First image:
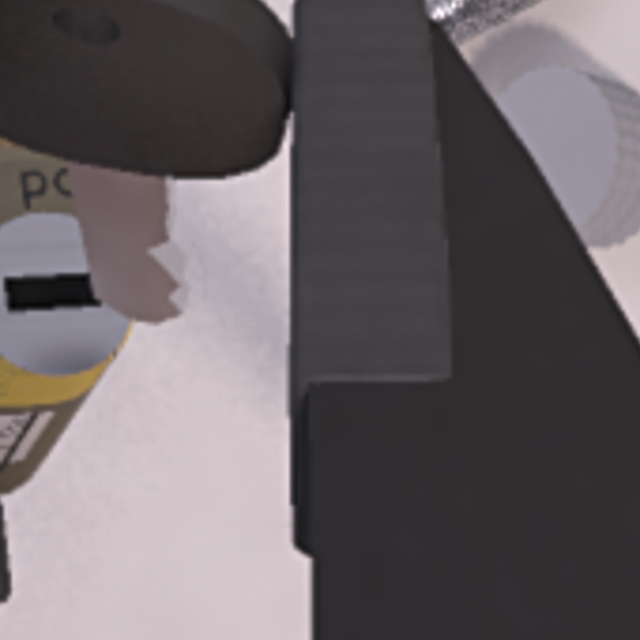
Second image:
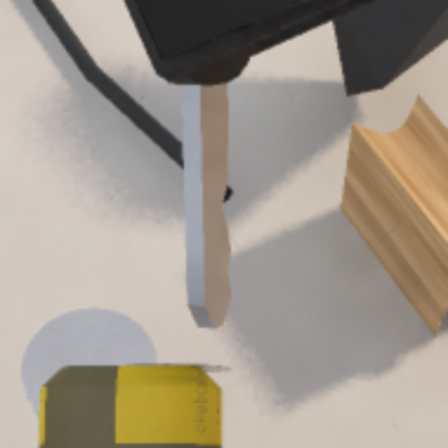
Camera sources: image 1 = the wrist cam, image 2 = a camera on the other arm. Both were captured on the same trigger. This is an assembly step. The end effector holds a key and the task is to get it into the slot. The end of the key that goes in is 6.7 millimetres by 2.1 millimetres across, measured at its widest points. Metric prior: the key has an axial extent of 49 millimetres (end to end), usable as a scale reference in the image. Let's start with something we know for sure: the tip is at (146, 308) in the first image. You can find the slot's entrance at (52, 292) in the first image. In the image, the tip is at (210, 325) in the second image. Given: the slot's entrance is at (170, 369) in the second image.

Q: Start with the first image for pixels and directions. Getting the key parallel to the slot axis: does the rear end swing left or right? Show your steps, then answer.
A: Tip at (146, 308)
30 mm back along its center line: (113, 116)
If it were straight, that would be at (286, 102)
The difference has a component of 164.6 px left
At about 15.36 px/mm, that's 164.6 / 15.36 = 10.7 mm
Its rear end leans asin(10.7 / 30) = 21° that way, so its tip points right
Answer: Right

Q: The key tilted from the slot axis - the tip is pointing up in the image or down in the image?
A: Up

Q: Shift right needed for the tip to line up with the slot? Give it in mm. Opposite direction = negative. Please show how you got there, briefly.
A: Tip at (146, 308), slot at (52, 292)
Gap along the axis ≈ 5.0 mm
Pushed straight in, it lands at (126, 337)
Its miss has a component of 77.6 px right
Scale that way ≈ 13.08 px/mm
Offset = 77.6 / 13.08 = 5.9 mm
Answer: -5.9

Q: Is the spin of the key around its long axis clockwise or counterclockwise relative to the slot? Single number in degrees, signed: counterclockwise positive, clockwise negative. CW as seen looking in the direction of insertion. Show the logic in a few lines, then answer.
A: Across its tip, its midline runs from (132, 305) to (159, 310)
Matched to the slot, that would run from (132, 311) to (159, 305)
So it's rolled about 24° clockwise
Answer: -24

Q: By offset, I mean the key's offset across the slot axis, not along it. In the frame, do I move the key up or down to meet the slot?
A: up

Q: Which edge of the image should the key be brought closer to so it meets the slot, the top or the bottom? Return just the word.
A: top

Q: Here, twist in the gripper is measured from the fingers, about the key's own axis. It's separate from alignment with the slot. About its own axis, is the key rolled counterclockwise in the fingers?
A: No
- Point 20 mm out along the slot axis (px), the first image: (131, 162)
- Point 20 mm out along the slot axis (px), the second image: (173, 178)
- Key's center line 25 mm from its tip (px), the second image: (205, 91)
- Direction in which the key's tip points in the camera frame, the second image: [0.01, 0.98, 0.19]
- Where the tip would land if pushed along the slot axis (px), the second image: (210, 372)
